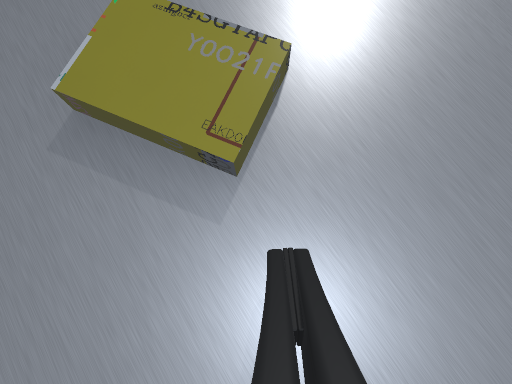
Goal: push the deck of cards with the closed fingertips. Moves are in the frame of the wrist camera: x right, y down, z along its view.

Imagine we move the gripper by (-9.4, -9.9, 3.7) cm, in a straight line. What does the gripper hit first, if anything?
The deck of cards

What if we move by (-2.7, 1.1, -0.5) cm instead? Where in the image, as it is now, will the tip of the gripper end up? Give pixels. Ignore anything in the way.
(211, 289)

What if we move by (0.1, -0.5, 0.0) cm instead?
(291, 242)

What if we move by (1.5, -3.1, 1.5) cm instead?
(320, 173)
